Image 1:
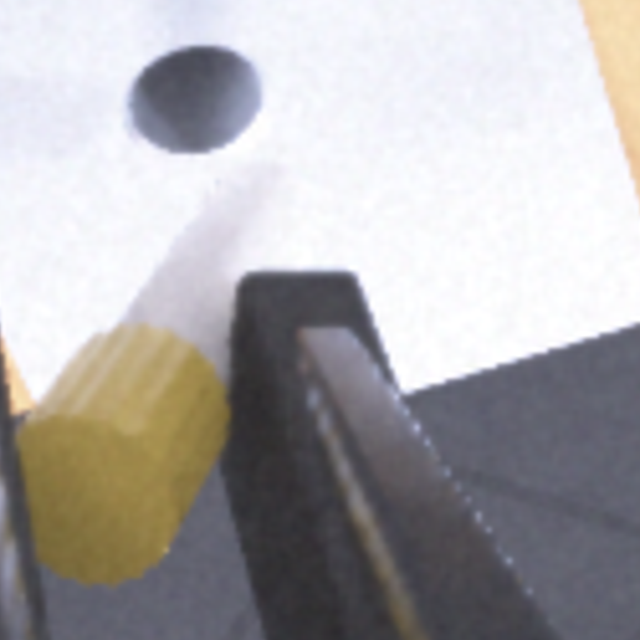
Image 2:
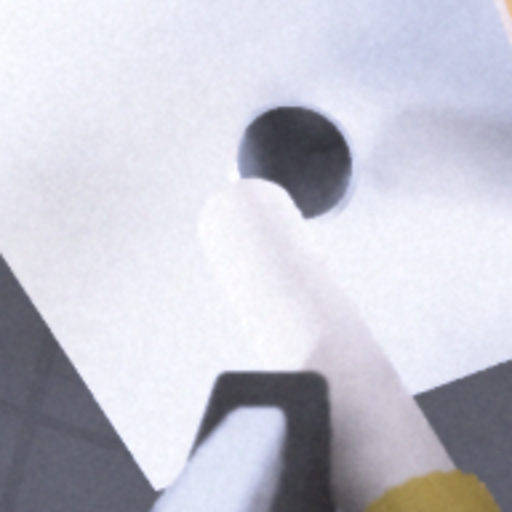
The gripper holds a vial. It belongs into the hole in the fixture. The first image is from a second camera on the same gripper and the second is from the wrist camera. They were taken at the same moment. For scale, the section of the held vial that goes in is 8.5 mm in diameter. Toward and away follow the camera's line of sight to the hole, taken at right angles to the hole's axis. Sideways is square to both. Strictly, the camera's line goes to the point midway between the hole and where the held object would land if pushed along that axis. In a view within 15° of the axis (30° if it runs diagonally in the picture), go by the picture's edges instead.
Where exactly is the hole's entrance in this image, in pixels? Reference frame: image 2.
(293, 167)
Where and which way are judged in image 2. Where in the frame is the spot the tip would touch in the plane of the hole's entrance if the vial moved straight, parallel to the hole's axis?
(263, 167)
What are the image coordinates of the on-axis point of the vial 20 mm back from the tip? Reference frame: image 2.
(329, 369)
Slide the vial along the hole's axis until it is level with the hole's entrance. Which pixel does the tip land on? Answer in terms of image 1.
(233, 106)
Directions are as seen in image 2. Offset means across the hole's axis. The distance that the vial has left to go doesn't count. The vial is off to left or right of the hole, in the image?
Left
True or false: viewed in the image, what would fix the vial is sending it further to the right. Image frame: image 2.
True
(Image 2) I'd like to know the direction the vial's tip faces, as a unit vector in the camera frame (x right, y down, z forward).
[-0.41, -0.71, 0.57]
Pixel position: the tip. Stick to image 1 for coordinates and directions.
(268, 209)
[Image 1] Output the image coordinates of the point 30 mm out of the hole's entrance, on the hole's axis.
(278, 361)
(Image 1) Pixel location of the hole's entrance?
(198, 106)
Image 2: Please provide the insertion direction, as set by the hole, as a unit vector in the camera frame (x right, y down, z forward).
[0.01, -0.55, 0.84]
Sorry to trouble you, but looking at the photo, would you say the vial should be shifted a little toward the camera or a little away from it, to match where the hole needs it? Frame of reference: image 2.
toward
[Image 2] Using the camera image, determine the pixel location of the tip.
(243, 217)
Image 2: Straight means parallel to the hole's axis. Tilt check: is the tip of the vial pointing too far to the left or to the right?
left
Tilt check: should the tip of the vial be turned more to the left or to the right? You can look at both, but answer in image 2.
right
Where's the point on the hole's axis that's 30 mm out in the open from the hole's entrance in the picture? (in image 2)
(249, 298)
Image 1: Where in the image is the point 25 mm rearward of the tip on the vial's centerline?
(188, 334)
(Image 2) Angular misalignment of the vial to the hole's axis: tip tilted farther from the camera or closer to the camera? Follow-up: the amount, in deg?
6° closer
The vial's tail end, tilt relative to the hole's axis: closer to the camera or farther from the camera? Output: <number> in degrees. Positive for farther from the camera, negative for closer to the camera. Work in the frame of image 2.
6
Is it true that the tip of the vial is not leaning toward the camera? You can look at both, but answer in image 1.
Yes
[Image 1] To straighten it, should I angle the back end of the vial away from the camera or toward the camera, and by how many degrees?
Away from the camera, 25 degrees
